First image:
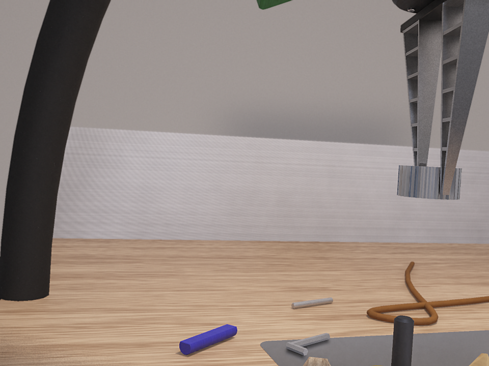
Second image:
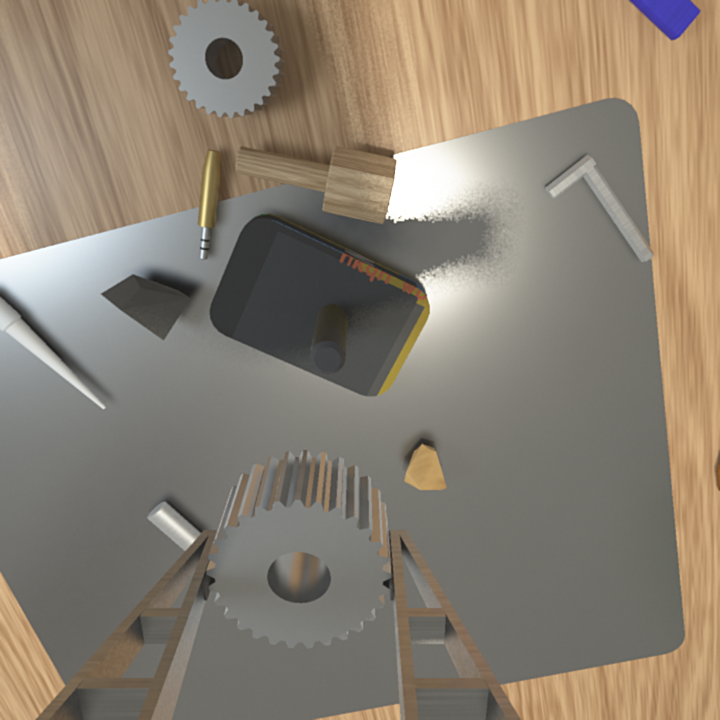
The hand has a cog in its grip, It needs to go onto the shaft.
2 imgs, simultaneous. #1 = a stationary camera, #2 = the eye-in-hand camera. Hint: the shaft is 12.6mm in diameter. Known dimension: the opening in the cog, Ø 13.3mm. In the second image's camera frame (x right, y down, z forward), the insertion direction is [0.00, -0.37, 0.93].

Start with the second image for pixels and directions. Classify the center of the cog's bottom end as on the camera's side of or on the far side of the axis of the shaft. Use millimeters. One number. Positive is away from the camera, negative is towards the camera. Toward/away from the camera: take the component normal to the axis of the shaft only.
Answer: 9.6

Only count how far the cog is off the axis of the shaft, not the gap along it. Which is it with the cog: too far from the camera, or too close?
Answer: Too far from the camera, 9.6 mm.

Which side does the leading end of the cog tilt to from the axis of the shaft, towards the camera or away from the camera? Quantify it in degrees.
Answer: 0°

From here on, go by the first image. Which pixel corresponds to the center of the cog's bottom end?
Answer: (427, 197)

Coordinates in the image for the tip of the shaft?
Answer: (404, 317)

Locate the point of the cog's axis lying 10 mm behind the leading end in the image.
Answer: (428, 181)

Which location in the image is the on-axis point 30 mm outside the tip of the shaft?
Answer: (407, 271)

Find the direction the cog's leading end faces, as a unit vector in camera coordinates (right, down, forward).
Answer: [-0.05, 1.00, 0.05]

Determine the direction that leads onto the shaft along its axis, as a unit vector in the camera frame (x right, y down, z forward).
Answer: [-0.05, 1.00, 0.05]

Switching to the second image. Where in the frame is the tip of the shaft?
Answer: (327, 359)

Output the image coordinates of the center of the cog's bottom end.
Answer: (306, 521)

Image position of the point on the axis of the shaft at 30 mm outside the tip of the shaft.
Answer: (322, 396)

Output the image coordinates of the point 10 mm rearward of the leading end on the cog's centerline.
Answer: (302, 548)

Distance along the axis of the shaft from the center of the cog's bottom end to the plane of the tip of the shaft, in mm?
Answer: 79.3 mm

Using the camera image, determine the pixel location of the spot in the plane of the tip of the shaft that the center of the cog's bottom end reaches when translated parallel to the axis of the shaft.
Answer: (323, 384)

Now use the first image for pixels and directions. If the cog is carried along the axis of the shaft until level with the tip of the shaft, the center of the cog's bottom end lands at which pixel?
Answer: (419, 318)
